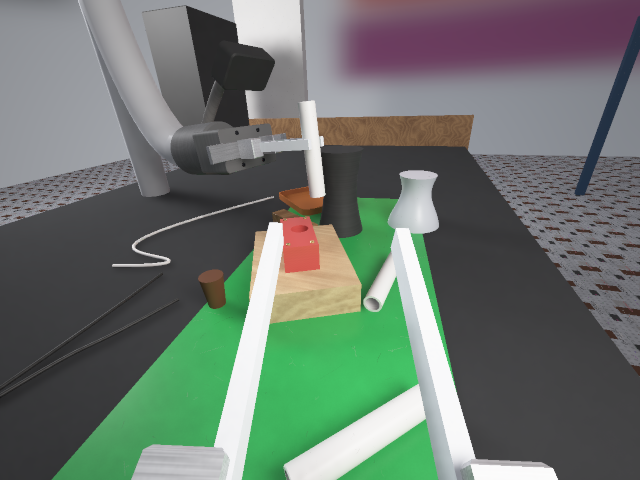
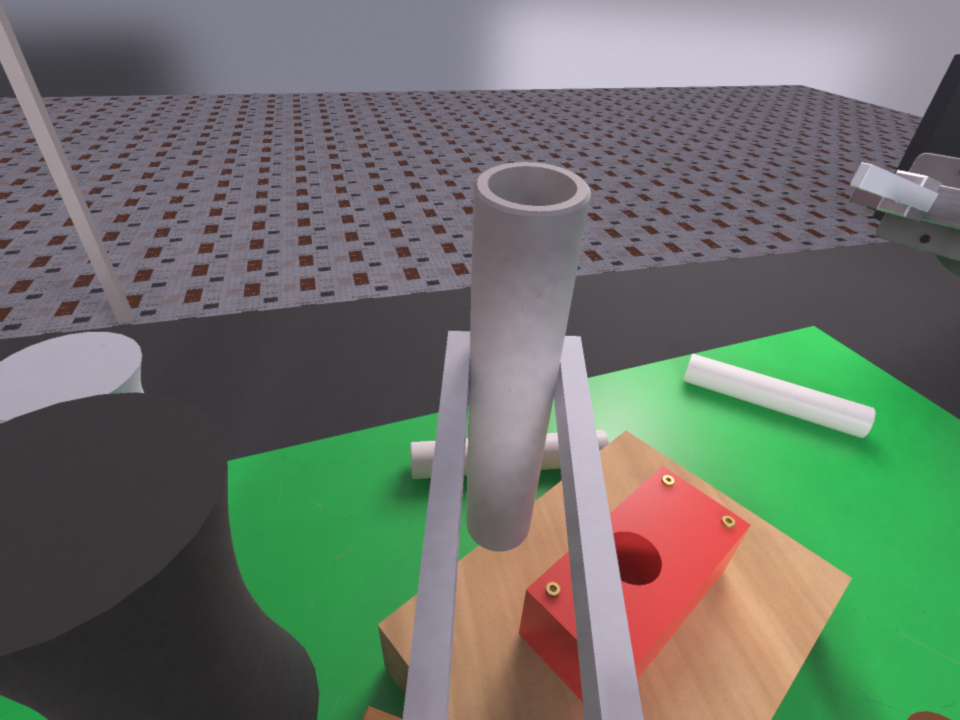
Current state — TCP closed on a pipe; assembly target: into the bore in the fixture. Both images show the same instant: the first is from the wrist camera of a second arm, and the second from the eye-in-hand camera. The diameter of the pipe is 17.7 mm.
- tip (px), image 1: x=317, y=195
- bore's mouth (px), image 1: x=299, y=228
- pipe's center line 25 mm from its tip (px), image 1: x=314, y=173
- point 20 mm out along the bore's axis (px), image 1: x=298, y=210
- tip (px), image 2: x=498, y=521
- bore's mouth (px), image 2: x=631, y=557
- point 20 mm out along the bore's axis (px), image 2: x=645, y=517
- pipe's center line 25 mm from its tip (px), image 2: x=503, y=467
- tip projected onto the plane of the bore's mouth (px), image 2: x=493, y=567
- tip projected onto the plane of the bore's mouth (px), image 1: x=318, y=214
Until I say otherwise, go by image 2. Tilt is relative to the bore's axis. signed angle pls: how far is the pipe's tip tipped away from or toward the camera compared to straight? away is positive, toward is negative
+6°
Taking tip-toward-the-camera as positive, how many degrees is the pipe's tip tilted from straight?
-6 degrees
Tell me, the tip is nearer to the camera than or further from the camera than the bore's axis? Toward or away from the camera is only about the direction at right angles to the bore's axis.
nearer
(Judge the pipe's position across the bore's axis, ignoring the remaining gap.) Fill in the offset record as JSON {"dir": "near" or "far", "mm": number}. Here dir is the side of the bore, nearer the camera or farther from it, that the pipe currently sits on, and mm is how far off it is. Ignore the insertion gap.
{"dir": "near", "mm": 18.3}
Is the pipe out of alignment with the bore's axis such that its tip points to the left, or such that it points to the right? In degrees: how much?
left, 1°
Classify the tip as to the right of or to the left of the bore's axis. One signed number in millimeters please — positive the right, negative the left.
-39.1
